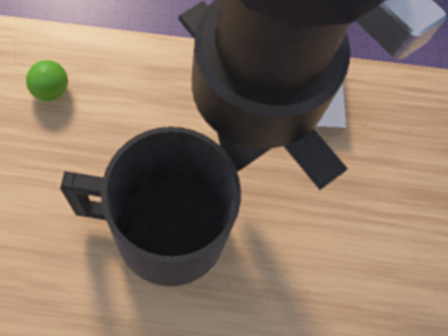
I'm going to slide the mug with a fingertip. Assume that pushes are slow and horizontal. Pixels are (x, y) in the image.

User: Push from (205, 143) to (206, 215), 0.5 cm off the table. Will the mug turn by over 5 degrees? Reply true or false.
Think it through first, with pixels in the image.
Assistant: In the image, it goes mostly down.
The center of mass is at (162, 213). Projected to the push's height, it's at (162, 226).
The push's line passes right of the center of mass.
Pushing down, right of the center of mass, turns it clockwise.
Answer: true
